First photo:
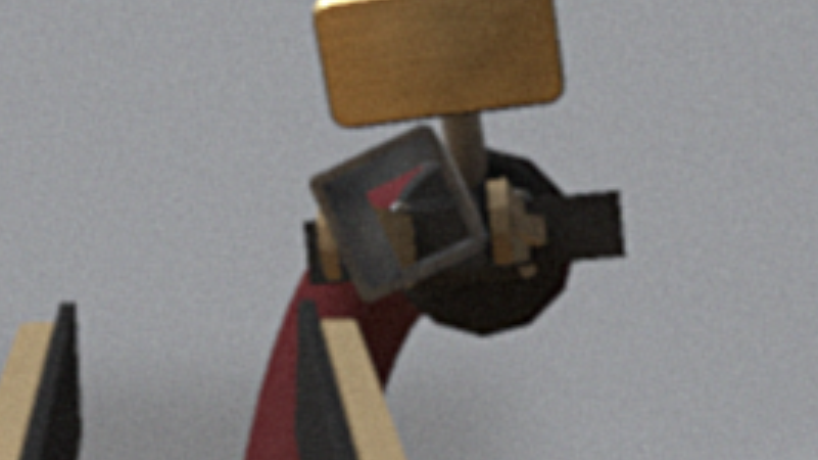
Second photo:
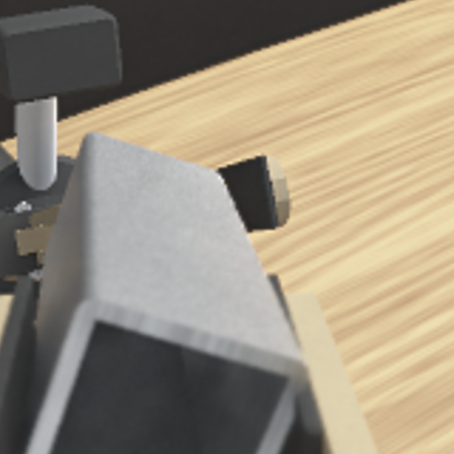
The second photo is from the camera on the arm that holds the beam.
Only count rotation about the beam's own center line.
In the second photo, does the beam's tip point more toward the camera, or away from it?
Away
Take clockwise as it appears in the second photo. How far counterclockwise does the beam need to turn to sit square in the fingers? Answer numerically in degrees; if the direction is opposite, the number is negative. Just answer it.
+19
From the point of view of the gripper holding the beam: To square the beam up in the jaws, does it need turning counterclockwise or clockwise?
Counterclockwise
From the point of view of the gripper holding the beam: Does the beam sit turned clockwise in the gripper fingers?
Yes
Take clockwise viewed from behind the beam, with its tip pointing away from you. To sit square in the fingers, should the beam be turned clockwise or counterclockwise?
Counterclockwise
